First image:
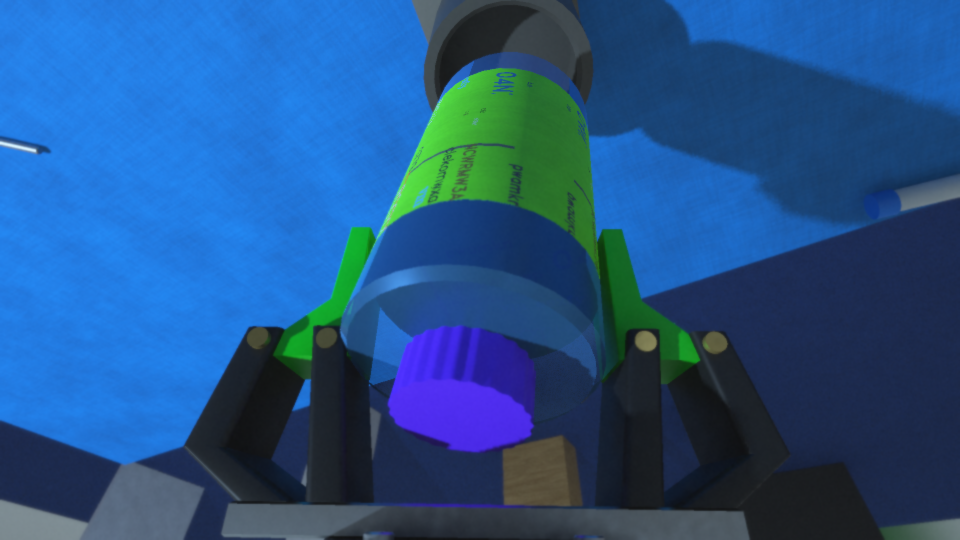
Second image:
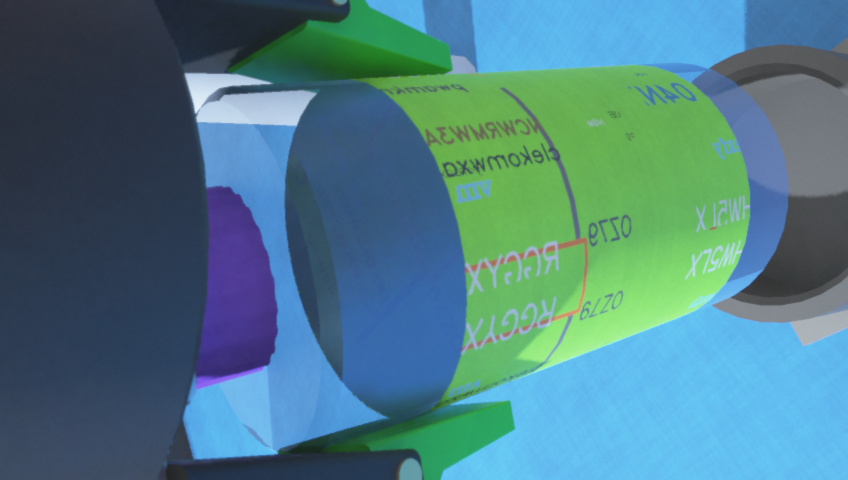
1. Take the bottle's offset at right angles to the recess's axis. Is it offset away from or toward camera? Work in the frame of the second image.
Toward
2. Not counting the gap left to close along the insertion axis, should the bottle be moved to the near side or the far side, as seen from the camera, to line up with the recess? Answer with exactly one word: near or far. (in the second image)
far
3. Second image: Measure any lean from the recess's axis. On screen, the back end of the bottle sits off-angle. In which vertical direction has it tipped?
Down
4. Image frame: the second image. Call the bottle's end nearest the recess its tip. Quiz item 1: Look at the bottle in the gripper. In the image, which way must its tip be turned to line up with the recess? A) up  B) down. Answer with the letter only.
B
